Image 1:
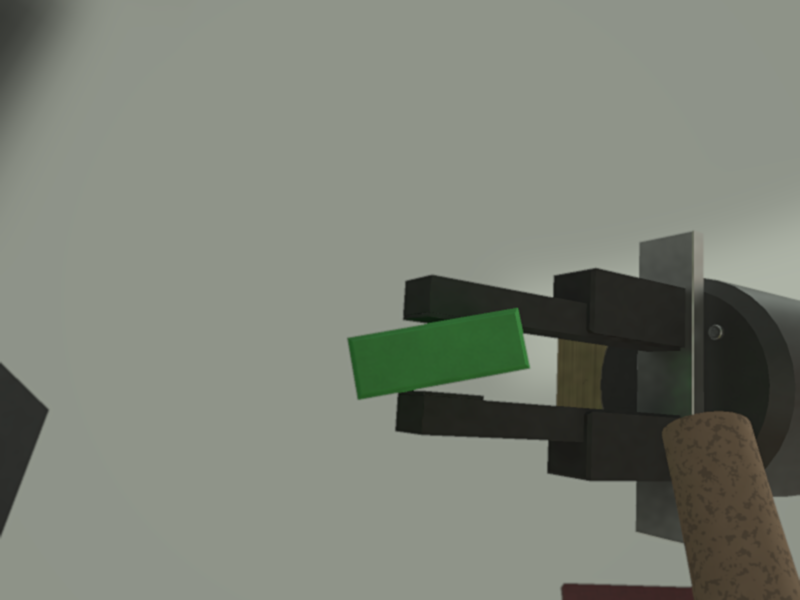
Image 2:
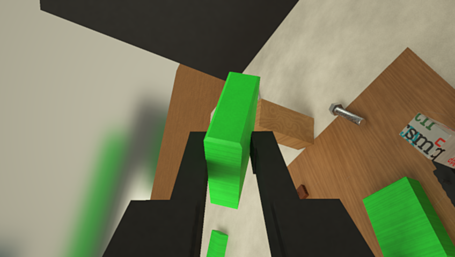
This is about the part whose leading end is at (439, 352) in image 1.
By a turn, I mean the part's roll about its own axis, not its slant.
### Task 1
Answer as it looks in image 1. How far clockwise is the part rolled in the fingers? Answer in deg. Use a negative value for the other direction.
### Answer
-14
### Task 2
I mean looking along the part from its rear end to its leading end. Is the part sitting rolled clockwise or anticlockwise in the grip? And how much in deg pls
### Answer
14° clockwise
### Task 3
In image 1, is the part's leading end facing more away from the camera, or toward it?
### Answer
toward
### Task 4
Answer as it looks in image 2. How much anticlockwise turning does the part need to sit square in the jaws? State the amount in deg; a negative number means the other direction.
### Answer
14
